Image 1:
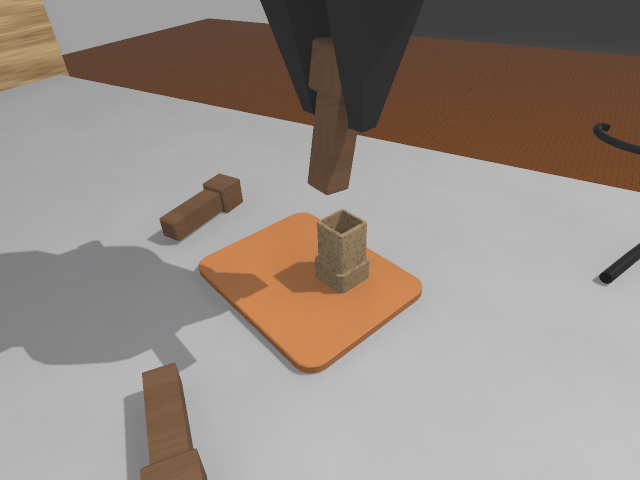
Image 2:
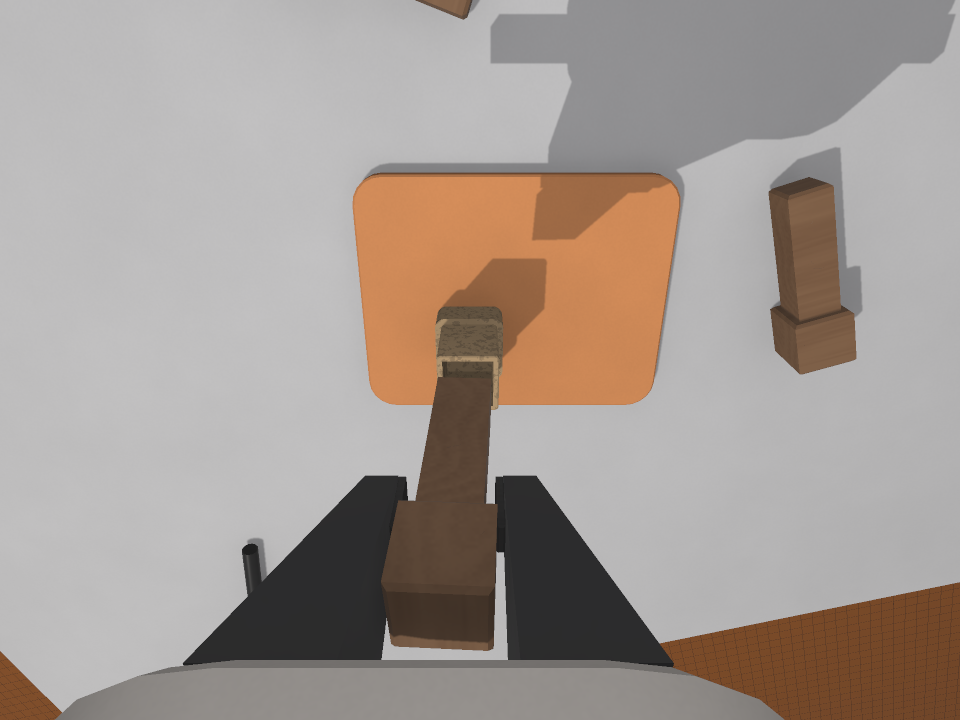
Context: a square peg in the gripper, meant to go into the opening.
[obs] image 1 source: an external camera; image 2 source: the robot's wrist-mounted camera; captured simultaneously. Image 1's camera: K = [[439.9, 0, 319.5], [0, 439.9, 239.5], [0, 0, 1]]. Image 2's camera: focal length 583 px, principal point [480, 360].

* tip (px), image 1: [327, 187]
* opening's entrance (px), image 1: [341, 221]
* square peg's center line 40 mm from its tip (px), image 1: [339, 100]
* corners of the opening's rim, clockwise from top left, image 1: [320, 221], [342, 210], [363, 222], [341, 234]
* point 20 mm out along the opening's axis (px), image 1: [341, 186]
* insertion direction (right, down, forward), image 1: [0.03, 0.81, 0.59]
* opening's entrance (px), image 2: [468, 384]
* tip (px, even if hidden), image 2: [465, 396]
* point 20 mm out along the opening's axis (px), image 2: [466, 419]
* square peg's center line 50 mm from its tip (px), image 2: [446, 560]
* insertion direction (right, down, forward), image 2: [0.00, -0.44, 0.90]
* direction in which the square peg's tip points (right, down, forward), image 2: [0.05, -0.57, 0.82]
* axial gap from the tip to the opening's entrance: 23.4 mm
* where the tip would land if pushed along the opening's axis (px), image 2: [467, 356]
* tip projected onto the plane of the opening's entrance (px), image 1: [328, 229]
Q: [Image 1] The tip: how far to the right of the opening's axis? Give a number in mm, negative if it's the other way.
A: -6.7
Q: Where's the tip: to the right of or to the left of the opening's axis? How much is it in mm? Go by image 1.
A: left, 6.7 mm
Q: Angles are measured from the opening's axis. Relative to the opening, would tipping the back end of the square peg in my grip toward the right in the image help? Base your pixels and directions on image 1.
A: No
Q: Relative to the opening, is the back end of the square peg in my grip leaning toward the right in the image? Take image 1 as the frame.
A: Yes
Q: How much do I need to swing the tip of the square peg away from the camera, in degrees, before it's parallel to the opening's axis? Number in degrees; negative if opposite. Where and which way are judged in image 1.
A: 4
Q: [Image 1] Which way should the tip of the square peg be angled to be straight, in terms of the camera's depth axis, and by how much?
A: Away from the camera, 4°
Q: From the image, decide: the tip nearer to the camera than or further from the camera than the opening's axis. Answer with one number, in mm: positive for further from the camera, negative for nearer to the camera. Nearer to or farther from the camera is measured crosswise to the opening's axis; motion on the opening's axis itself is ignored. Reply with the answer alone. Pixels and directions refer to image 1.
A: -6.4
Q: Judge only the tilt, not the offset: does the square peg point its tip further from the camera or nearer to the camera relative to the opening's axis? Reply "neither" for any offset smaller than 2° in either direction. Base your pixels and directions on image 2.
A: nearer
